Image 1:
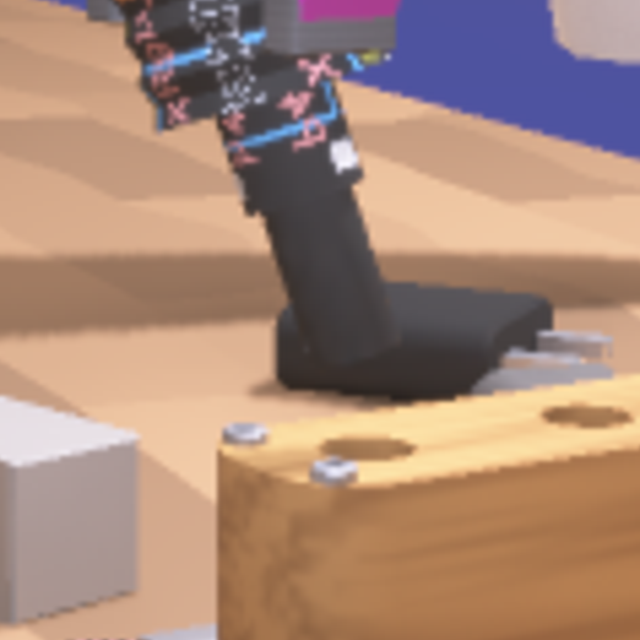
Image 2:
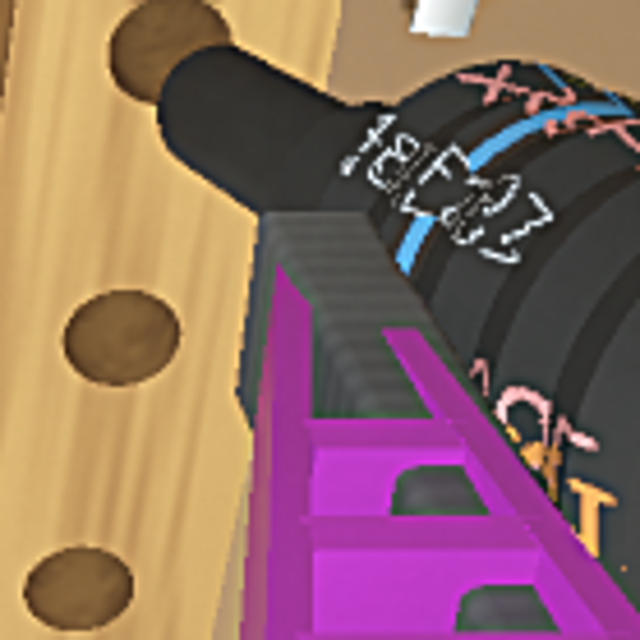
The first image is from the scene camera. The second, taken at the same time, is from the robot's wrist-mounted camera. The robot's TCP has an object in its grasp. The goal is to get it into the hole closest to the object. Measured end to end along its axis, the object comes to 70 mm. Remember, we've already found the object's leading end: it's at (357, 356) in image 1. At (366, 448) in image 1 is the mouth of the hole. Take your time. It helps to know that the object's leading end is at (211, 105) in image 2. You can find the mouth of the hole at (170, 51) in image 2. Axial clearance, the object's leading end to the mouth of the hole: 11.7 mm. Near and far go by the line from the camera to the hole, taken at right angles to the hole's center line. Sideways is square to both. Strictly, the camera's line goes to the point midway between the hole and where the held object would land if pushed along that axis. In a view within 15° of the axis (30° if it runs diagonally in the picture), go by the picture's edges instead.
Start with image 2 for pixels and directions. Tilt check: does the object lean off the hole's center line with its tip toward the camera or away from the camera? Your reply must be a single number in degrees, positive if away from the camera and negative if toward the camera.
3
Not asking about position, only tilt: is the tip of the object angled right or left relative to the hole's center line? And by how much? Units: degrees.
left, 19°
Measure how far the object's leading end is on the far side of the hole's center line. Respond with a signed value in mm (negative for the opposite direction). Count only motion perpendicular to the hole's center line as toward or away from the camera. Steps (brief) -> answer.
Image 2: tip at (211, 105), hole at (170, 51)
Image 1: tip at (357, 356), hole at (366, 448)
Let g be the gap along the axis, d the offset away from image 2's camera, and s the offset to the right in image 2
s ≈ 0.9 mm
In image 2 it looks 5.6 mm out along the axis: 0.57 g + 0.82 d = 5.6
In image 1 it looks 11.2 mm out along the axis: 0.97 g + 0.23 d + 0.1 s = 11.2
Solving: g = 11.8 mm, d = -1.4 mm
Final answer: -1.4
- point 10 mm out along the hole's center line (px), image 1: (368, 368)
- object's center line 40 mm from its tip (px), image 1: (254, 38)
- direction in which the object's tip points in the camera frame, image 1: [0.30, 0.94, 0.15]
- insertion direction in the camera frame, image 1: [-0.03, 0.97, 0.22]
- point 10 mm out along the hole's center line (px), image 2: (201, 109)
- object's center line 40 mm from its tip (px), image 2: (567, 322)
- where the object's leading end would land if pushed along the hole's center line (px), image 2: (173, 37)
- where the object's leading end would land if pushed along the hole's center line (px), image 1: (355, 449)
